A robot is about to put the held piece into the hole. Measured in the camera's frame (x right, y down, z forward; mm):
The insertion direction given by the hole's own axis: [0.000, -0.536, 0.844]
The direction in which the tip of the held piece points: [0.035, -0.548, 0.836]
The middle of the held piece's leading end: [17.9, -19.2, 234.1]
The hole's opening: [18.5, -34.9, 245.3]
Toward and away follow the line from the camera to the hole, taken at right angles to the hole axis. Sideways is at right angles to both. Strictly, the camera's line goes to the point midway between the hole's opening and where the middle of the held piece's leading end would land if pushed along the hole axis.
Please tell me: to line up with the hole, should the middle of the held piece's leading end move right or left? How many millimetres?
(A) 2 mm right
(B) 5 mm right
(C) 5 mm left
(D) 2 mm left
A
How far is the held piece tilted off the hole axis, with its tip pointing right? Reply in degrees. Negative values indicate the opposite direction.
2
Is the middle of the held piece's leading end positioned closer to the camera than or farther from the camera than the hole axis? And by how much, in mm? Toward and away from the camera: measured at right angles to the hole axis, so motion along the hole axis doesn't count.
7 mm farther
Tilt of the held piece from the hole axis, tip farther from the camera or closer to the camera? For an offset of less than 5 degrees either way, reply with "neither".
neither
